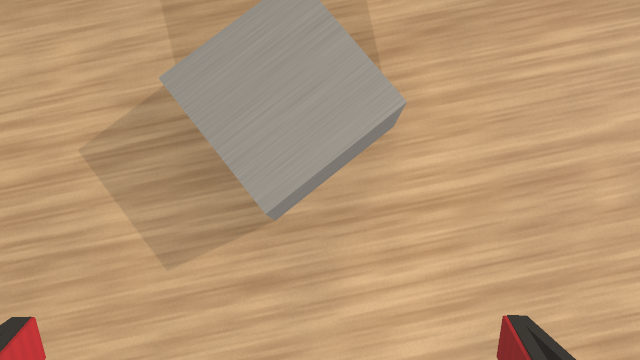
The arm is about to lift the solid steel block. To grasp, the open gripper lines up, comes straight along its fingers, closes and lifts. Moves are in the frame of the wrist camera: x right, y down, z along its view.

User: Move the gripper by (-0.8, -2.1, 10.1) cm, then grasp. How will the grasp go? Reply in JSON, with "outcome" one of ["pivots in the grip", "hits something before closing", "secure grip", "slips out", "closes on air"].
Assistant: {"outcome": "slips out"}
